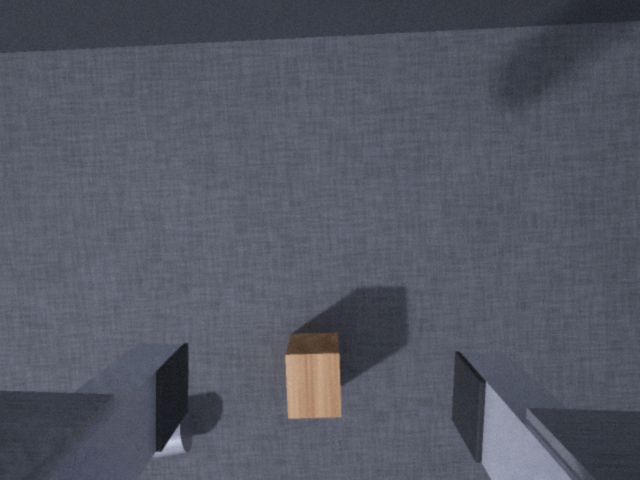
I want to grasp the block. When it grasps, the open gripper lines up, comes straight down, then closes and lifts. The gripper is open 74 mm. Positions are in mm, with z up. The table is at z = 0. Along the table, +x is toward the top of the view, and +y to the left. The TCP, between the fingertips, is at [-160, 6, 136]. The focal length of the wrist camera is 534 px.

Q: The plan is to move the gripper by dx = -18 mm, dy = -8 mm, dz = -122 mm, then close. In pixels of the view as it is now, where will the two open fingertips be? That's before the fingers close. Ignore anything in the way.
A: [266, 331] and [411, 335]

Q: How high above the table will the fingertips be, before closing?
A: 14 mm

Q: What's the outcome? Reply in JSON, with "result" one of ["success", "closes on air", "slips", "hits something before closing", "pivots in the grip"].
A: {"result": "success"}

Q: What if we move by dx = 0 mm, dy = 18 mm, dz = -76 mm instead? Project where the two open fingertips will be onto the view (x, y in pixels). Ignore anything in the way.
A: [191, 316] and [366, 322]

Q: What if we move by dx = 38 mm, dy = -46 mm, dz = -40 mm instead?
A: [348, 233] and [561, 239]
